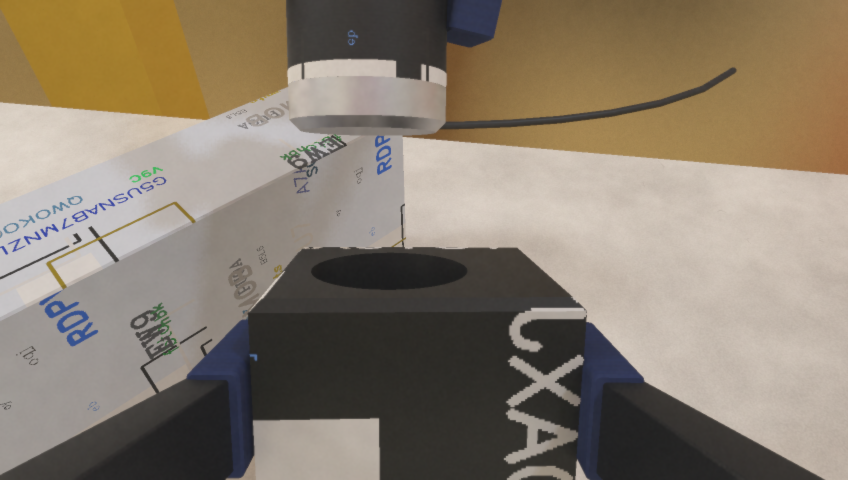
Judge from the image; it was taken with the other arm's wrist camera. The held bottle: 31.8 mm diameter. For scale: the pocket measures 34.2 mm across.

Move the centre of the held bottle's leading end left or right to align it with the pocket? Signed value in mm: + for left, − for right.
-4
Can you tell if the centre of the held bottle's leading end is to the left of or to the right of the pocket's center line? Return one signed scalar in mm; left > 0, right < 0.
4
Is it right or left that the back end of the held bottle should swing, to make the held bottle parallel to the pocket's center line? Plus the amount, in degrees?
0°
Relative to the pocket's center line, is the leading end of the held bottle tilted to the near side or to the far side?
Near side
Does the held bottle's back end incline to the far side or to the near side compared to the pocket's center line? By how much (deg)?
Far side, 3°
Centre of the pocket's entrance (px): (389, 268)
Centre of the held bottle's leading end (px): (368, 131)
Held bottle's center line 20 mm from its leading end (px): (368, 31)
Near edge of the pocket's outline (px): (391, 289)
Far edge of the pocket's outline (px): (388, 252)
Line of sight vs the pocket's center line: 76°
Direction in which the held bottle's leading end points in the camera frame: [-0.01, 0.99, 0.13]
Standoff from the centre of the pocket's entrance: 29 mm
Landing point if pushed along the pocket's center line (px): (369, 270)
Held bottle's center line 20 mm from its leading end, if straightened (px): (367, 30)
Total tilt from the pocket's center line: 3°
